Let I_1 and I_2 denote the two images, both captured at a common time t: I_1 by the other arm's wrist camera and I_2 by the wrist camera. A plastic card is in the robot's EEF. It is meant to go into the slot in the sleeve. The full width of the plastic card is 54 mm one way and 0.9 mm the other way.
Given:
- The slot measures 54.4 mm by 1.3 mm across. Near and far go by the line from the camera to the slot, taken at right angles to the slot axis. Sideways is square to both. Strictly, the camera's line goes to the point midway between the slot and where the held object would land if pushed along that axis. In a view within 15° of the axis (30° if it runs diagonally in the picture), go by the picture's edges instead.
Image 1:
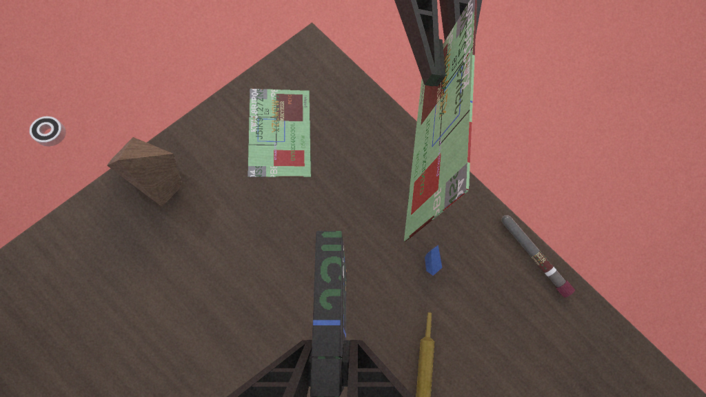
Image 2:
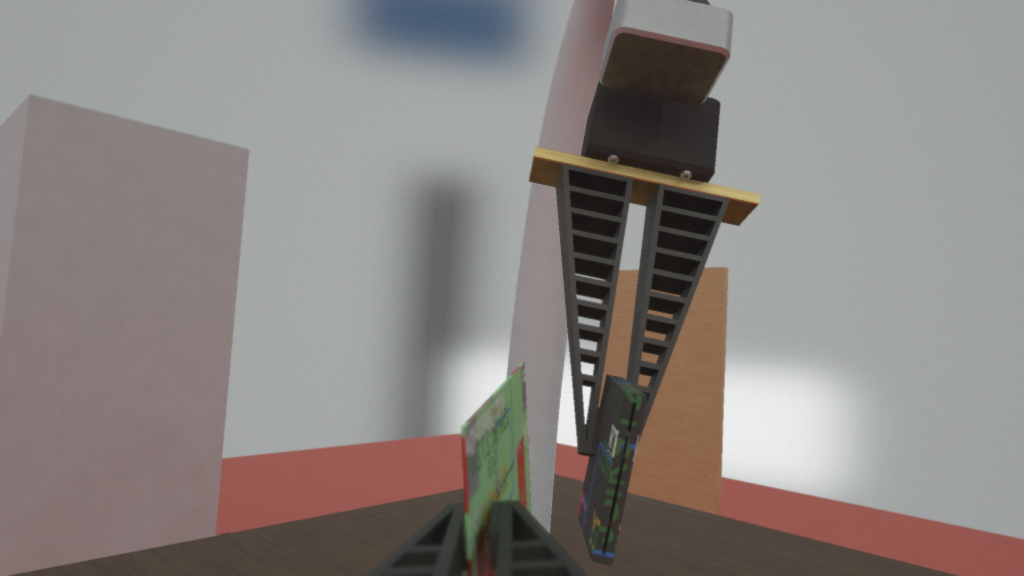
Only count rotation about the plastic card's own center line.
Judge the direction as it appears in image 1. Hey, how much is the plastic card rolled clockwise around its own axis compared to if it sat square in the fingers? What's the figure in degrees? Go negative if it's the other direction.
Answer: 0.2
